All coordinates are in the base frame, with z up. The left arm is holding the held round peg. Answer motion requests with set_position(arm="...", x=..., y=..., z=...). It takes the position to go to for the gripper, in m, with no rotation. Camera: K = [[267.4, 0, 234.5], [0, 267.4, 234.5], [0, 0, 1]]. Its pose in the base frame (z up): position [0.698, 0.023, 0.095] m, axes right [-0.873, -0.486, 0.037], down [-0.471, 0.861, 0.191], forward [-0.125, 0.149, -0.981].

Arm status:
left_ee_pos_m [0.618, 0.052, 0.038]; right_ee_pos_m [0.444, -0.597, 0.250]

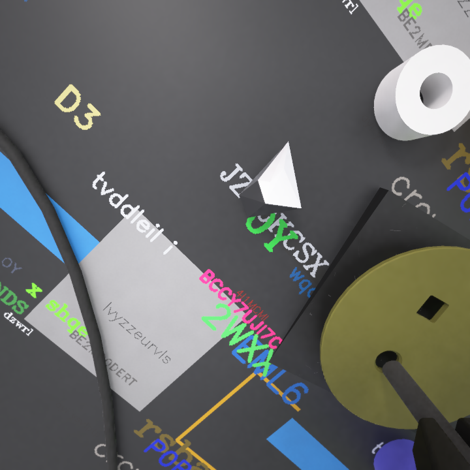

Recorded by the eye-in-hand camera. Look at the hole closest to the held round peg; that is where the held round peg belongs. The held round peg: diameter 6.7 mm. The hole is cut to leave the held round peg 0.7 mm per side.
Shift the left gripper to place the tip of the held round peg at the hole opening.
set_position(arm="left", x=0.618, y=0.051, z=0.036)
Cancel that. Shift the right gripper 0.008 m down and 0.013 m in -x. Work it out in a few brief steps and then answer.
Now at [0.444, -0.597, 0.250]
Move by [-0.013, 0.000, -0.008]
x: 0.444 - 0.013 = 0.431
y: -0.597 + 0.000 = -0.597
z: 0.250 - 0.008 = 0.242
So: set_position(arm="right", x=0.431, y=-0.597, z=0.242)
